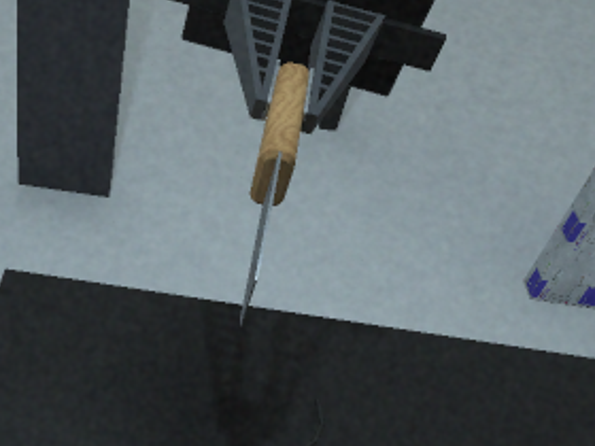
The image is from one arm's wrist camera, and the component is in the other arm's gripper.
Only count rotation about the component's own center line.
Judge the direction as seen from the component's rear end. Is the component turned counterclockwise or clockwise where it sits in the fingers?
Clockwise
